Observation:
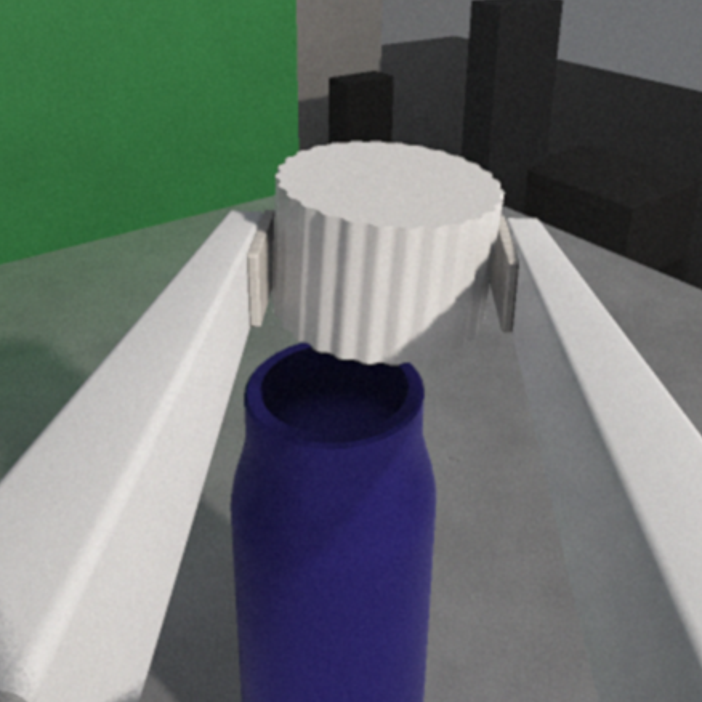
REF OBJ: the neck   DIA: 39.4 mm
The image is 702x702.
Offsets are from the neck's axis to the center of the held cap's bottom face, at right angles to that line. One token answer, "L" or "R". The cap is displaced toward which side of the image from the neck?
R
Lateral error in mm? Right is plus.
9 mm
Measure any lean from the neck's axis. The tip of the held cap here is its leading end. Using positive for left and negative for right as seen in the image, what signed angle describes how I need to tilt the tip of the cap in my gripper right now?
-3°
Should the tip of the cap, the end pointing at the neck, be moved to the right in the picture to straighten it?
Yes
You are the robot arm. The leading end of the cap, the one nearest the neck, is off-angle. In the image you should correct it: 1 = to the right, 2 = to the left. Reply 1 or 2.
1
